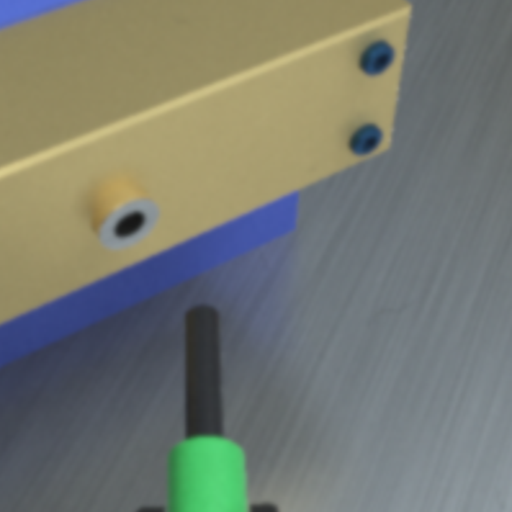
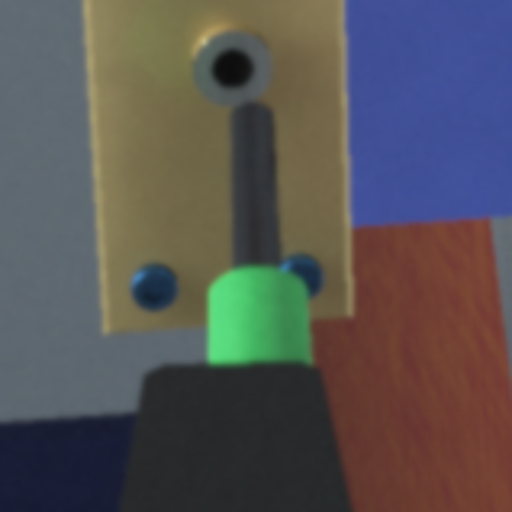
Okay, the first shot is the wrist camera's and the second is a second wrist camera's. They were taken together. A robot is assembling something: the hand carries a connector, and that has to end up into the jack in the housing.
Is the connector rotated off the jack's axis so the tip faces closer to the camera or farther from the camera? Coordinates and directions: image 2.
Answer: Closer

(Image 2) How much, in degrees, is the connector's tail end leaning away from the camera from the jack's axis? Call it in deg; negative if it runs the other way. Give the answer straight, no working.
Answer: 28

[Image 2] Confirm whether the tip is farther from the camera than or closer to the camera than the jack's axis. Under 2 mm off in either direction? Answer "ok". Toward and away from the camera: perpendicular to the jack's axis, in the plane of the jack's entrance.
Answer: ok
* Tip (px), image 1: (202, 312)
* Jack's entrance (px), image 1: (129, 224)
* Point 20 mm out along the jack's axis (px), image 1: (214, 350)
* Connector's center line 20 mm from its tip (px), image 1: (206, 477)
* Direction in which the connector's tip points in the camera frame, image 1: [-0.02, -0.63, 0.77]
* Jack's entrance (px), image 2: (232, 68)
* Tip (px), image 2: (251, 111)
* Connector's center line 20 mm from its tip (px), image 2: (259, 317)
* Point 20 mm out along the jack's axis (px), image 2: (246, 155)
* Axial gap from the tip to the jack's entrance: 14.6 mm
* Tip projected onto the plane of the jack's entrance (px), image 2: (240, 52)
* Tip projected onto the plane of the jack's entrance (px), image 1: (141, 223)

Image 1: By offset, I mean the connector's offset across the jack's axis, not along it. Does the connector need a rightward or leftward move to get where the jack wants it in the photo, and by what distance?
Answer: Leftward, 1.3 mm

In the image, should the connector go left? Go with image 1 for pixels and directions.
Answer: Yes

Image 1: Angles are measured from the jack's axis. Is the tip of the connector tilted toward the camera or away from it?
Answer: away

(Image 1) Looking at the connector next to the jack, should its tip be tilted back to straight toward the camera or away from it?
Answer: Its tip should be tilted back toward the camera.
